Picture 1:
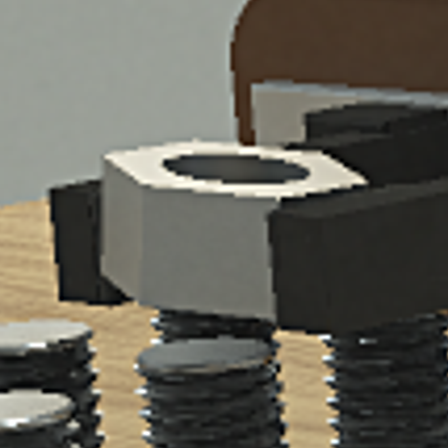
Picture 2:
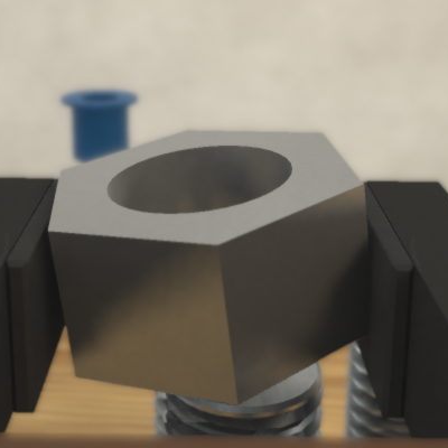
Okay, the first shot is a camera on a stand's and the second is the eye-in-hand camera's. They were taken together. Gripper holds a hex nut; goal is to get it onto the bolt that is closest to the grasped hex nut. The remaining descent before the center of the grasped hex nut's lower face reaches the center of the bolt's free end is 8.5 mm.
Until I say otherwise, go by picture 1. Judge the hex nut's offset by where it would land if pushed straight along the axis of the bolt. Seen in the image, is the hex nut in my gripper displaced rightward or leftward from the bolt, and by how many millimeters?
Rightward, 4.7 mm

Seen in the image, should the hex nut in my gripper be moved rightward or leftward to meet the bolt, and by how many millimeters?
Leftward, 4.7 mm

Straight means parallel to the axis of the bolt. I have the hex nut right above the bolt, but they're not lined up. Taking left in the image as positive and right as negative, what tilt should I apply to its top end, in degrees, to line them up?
6.9°

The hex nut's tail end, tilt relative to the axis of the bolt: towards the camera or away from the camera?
Towards

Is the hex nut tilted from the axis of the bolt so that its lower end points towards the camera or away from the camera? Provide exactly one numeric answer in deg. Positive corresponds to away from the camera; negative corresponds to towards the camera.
3.7
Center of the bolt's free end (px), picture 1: (203, 350)
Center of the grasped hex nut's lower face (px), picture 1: (232, 288)
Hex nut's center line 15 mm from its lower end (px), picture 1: (235, 182)
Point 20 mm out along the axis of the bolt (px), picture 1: (190, 209)
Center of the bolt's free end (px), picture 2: (243, 364)
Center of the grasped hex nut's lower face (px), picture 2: (217, 313)
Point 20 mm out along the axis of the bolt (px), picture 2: (245, 210)
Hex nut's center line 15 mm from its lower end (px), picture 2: (201, 193)
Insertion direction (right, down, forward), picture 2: [0.00, 0.97, 0.24]
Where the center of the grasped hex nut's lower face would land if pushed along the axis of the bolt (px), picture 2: (216, 379)
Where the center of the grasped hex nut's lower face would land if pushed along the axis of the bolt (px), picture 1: (237, 348)

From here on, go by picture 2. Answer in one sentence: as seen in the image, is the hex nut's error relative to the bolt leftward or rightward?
Its error is leftward.

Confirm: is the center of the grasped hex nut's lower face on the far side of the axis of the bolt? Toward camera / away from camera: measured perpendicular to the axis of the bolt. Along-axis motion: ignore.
No

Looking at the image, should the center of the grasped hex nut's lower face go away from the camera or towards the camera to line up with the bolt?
Away
